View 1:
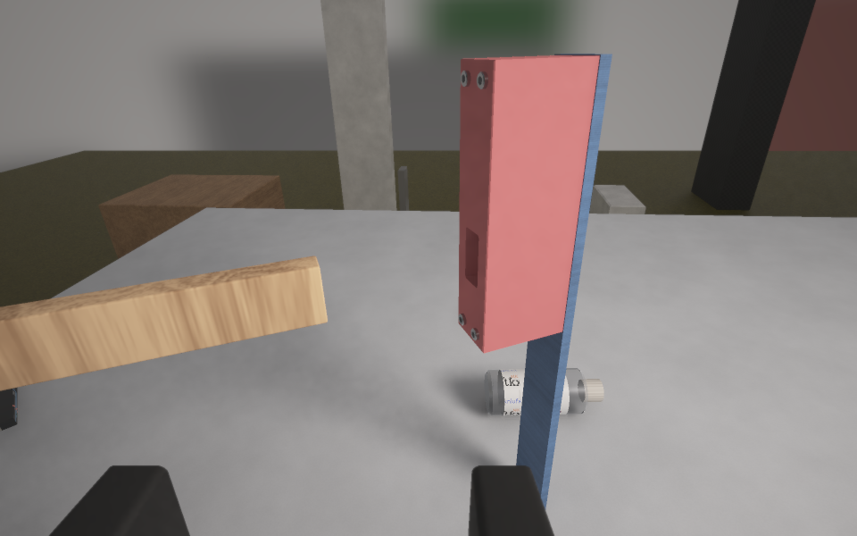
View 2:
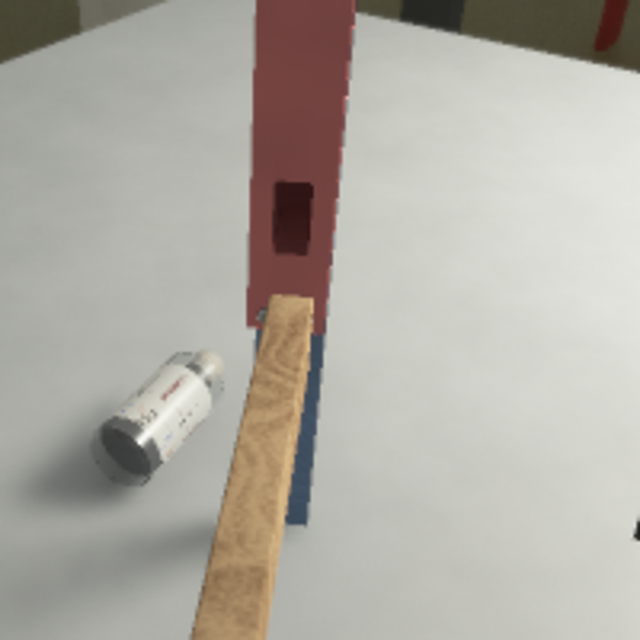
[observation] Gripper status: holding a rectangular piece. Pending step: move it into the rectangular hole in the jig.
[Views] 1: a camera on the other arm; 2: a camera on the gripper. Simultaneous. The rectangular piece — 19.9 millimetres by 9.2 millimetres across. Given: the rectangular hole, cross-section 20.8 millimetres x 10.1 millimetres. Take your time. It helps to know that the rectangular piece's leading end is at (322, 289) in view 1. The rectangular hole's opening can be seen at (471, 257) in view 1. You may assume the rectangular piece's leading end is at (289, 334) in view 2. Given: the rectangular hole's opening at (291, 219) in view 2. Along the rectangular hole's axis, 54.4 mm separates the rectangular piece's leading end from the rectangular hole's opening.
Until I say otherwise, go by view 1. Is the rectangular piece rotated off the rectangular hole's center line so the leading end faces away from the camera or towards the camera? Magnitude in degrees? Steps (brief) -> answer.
If it were straight, the rectangular piece would be seen about 85° from end-on
It's seen about 86° from end-on
Its tail end leans 86 - 85 = 1° away from the camera, so its leading end points towards the camera
Final answer: 1° towards
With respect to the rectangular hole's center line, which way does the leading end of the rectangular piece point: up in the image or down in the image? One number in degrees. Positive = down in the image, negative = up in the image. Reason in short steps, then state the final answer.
Leading end at (322, 289)
50 mm back along its center line: (142, 322)
If it were straight, that would be at (141, 324)
The difference has a component of 2.0 px up in the image
At about 3.57 px/mm, that's 2.0 / 3.57 = 0.6 mm
Its tail end leans asin(0.6 / 50) = 1° that way, so its leading end points down in the image
Final answer: +1
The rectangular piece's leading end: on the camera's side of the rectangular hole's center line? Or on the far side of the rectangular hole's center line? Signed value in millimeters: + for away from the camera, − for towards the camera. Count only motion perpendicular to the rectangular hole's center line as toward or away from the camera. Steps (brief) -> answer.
View 1: leading end at (322, 289), rectangular hole at (471, 257)
View 2: leading end at (289, 334), rectangular hole at (291, 219)
Let g be the gap along the axis, d the offset away from view 1's camera, and s the offset downward in view 1
s ≈ 0.6 mm
In view 1 it looks 47.9 mm out along the axis: 0.91 g + 0.41 d = 47.9
In view 2 it looks 3.7 mm across the axis (right is positive): -0.83 d + 0.55 s = 3.7
Solving: g = 54.5 mm, d = -4.1 mm
Final answer: -4.1
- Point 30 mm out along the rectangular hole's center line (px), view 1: (392, 273)
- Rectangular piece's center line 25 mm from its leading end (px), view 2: (275, 407)
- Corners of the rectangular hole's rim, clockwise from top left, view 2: (274, 180), (313, 183), (308, 256), (270, 253)
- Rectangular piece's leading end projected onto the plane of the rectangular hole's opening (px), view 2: (306, 215)
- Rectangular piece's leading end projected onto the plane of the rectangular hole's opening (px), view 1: (476, 258)
